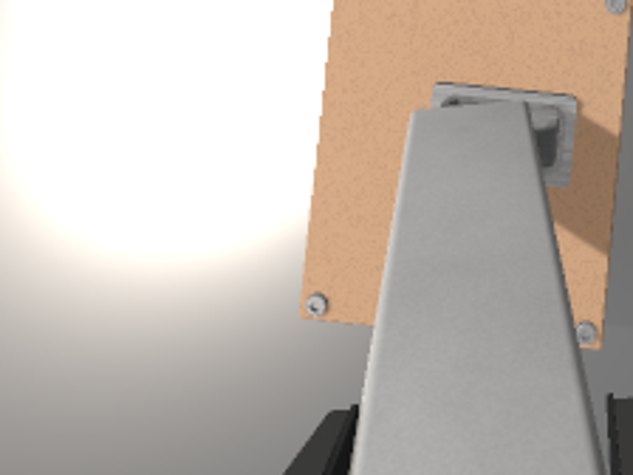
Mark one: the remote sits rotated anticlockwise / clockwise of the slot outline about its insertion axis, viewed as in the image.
anticlockwise
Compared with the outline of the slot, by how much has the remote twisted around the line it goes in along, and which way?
Anticlockwise, 8°.
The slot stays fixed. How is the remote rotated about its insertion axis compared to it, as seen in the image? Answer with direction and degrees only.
counterclockwise 8 degrees
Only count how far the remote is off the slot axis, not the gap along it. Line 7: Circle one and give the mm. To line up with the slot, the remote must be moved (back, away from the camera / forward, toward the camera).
Back, away from the camera, 3.9 mm
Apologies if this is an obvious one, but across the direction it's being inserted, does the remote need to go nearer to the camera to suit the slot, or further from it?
further
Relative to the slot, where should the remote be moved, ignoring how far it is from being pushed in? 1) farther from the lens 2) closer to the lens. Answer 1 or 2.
1
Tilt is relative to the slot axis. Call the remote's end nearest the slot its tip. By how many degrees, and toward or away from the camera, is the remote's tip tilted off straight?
4 degrees, toward the camera.
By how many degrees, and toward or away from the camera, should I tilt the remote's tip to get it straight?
4 degrees, away from the camera.
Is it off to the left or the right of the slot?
left
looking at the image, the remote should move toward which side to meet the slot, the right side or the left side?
the right side
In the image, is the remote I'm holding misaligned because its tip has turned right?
No
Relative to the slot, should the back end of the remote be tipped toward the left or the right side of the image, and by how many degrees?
Toward the left side, 9 degrees
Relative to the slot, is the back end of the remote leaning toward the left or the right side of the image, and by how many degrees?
Toward the right side, 9 degrees
